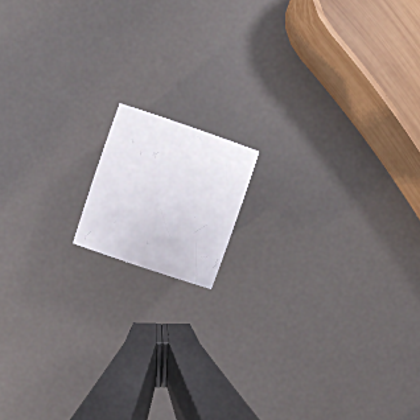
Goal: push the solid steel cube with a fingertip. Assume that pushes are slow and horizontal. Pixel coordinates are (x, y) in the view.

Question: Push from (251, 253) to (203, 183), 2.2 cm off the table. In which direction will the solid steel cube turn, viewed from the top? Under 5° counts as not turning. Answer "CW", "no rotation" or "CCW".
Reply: CCW
